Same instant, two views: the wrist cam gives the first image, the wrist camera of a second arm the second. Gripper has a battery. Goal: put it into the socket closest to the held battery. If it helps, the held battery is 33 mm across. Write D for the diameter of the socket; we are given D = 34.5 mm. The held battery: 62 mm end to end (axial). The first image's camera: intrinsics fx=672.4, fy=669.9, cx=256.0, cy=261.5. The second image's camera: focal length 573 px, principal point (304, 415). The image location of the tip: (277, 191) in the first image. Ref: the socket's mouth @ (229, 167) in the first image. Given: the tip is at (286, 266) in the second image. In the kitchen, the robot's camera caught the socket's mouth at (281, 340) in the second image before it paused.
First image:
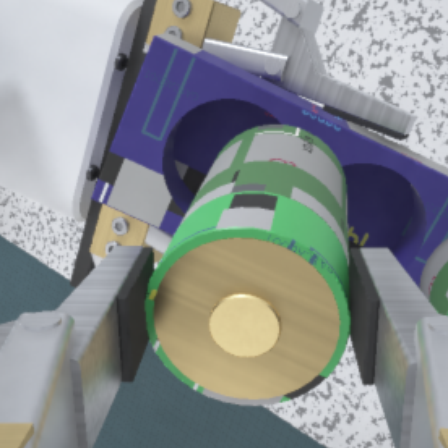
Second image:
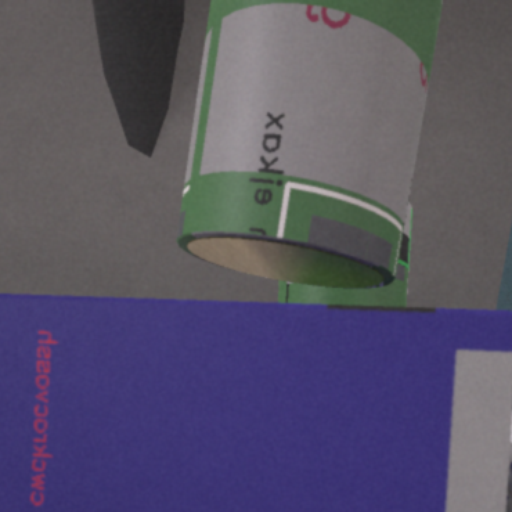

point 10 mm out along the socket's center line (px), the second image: (286, 263)
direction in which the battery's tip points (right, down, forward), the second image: [-0.16, 0.98, 0.07]
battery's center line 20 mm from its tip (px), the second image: (307, 131)
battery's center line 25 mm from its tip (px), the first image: (267, 233)
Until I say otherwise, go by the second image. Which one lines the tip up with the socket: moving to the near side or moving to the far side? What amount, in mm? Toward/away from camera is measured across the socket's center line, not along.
13 mm to the near side
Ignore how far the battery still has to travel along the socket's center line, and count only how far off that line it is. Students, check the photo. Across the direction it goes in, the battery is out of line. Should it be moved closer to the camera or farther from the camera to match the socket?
Closer
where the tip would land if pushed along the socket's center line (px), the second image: (281, 348)
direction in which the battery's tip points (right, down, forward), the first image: [0.11, -0.44, 0.89]
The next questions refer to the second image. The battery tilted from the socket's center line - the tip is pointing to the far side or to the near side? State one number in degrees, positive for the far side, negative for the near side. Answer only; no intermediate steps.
3
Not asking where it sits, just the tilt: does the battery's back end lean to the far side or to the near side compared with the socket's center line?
near side
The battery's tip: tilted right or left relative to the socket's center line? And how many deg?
6° left
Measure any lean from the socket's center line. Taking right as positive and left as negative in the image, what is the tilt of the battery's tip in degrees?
-6°
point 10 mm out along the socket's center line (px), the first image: (226, 176)
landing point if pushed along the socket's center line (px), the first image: (277, 179)
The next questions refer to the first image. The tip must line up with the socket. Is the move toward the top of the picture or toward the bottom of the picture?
up
